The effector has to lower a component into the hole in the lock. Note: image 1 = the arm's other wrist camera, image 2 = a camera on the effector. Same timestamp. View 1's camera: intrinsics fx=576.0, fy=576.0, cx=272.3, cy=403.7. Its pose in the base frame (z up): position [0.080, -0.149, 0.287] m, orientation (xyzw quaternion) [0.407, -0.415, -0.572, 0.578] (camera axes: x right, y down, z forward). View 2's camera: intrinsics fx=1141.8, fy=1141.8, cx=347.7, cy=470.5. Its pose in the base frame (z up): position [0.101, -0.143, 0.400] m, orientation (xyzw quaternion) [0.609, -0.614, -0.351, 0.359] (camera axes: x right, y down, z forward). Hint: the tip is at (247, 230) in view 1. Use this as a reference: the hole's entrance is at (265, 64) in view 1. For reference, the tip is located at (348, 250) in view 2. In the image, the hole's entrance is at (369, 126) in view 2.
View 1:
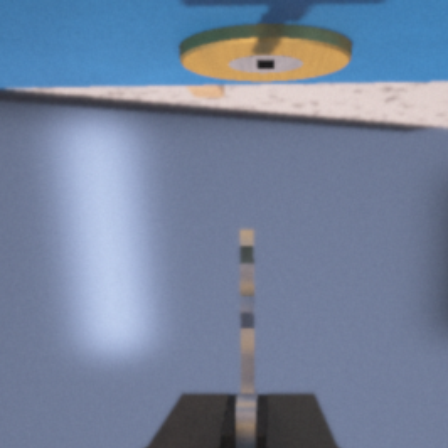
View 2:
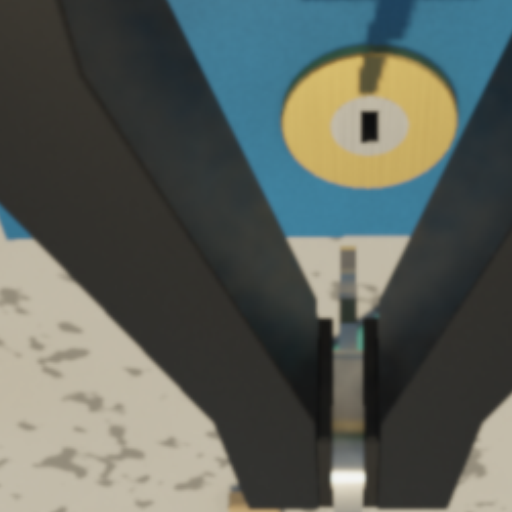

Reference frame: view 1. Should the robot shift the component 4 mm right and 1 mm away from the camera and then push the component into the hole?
No. Tilt the component's tail end 11.6° away from the camera, pivoting on its tip. Then make that move, and guide it straight in.
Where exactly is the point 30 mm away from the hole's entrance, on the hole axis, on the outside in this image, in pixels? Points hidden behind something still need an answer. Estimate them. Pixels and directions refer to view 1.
(268, 253)
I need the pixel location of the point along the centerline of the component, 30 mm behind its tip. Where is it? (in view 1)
(248, 399)
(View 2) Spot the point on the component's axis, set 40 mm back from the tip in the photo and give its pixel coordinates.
(348, 456)
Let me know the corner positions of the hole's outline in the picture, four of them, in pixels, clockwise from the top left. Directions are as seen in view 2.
(360, 110), (379, 110), (378, 142), (360, 142)
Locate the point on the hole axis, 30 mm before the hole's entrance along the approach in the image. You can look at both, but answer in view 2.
(374, 276)
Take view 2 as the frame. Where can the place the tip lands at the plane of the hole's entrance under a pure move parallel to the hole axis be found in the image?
(345, 122)
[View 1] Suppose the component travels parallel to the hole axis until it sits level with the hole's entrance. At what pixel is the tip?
(242, 63)
